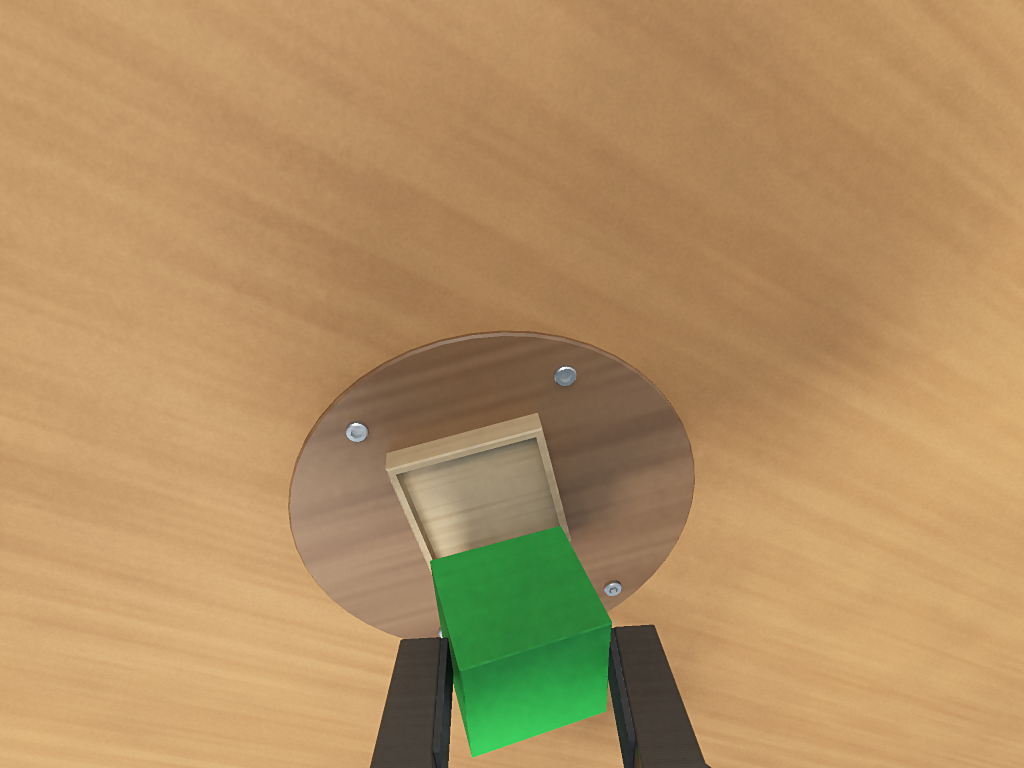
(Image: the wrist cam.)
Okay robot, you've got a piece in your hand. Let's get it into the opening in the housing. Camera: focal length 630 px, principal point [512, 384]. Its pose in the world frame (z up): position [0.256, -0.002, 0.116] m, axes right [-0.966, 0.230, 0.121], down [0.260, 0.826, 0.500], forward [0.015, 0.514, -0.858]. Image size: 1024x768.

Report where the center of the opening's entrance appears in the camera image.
[484, 508]
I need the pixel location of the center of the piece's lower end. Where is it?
[500, 587]
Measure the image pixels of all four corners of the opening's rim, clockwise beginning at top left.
[395, 474], [536, 437], [563, 539], [437, 572]
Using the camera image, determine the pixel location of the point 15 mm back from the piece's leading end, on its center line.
[522, 646]
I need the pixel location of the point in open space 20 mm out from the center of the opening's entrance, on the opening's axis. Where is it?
[492, 576]
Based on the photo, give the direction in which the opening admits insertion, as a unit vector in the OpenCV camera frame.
[-0.12, -0.50, 0.86]
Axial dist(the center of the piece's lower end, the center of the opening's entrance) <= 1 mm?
no
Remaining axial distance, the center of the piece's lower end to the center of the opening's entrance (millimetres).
14.5 mm
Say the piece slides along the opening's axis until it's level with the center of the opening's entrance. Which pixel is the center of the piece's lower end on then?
[493, 539]
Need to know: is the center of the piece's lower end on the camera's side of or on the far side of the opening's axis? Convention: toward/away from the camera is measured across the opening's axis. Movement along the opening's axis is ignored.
far side
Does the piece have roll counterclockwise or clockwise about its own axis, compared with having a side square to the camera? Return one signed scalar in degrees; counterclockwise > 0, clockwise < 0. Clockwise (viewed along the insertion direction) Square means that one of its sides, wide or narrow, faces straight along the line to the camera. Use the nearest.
-11
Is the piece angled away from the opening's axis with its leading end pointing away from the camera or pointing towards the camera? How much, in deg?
2° towards
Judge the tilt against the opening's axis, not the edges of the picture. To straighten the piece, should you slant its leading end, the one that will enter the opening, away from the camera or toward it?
away
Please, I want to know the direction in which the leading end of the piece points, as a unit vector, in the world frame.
[0.17, -0.07, -0.98]
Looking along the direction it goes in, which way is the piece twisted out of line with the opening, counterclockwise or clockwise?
It's twisted 10° clockwise out of line.
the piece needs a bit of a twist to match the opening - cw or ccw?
ccw
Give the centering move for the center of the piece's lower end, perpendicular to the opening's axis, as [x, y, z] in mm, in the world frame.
[-0.3, -9.7, 0.0]
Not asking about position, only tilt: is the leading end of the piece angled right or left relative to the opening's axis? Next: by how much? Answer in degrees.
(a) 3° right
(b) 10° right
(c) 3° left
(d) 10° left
d
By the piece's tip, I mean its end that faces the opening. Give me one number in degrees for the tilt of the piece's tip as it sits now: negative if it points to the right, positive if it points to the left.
+10°
